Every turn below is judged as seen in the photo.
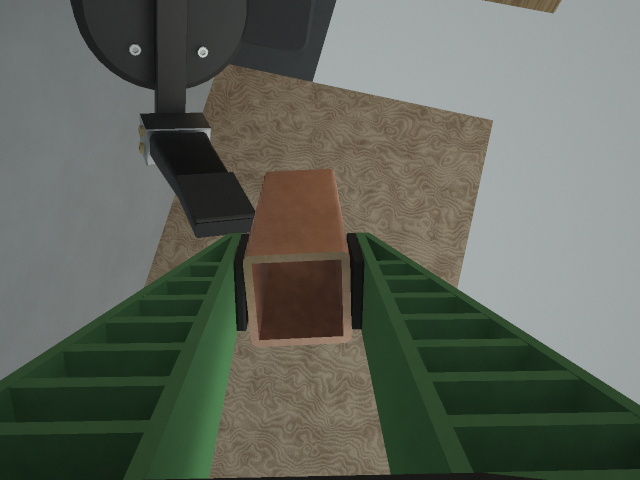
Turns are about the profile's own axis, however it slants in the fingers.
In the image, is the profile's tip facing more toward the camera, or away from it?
Away

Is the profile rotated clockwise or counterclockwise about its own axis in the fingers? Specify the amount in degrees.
3 deg counterclockwise
